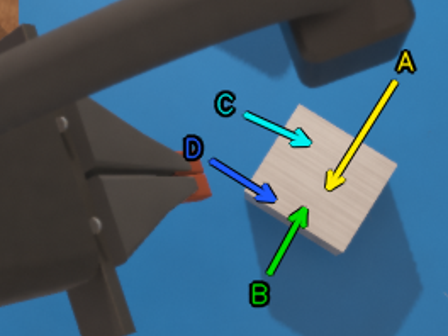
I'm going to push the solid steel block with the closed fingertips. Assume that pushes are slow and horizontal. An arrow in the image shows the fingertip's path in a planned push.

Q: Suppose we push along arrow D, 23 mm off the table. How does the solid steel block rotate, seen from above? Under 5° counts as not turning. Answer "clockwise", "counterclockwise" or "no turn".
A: counterclockwise
